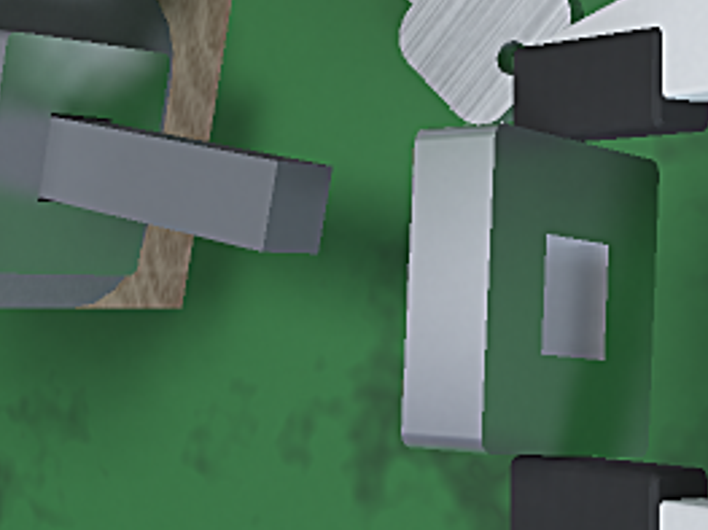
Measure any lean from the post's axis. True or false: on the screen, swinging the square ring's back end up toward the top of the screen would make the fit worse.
True
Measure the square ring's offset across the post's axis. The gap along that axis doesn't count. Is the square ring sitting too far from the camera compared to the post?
No
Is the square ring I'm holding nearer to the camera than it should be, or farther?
It's nearer than it should be.
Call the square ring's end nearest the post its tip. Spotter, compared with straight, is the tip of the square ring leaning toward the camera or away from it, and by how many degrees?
Away from the camera, 3°
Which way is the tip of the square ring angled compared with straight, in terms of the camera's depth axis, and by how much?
Away from the camera, 3°
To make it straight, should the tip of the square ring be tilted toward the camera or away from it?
The tip should be tilted 3° toward the camera.
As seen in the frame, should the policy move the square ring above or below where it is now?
Above
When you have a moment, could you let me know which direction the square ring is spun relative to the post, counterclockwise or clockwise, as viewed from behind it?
Clockwise
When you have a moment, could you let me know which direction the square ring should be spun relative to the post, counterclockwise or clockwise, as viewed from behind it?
Counterclockwise
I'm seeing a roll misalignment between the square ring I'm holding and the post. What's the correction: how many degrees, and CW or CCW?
4° CCW
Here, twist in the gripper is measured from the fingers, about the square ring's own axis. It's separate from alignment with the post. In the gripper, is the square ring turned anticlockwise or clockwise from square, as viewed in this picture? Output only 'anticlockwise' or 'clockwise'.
clockwise
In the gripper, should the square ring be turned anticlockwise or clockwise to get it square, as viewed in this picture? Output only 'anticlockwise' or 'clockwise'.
anticlockwise
